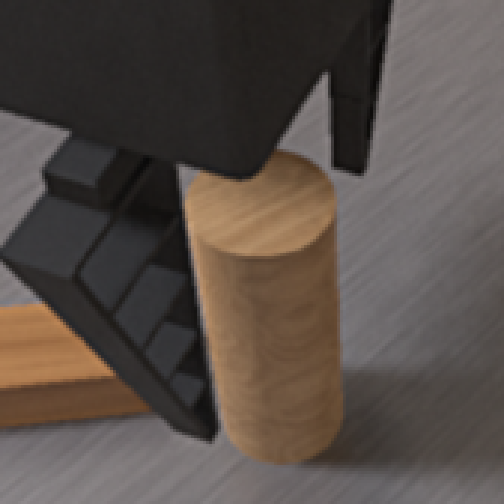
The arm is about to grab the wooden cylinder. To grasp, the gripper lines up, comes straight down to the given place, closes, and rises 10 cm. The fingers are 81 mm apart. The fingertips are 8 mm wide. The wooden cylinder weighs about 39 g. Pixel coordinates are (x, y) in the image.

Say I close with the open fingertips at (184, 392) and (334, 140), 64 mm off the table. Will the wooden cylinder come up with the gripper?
Yes
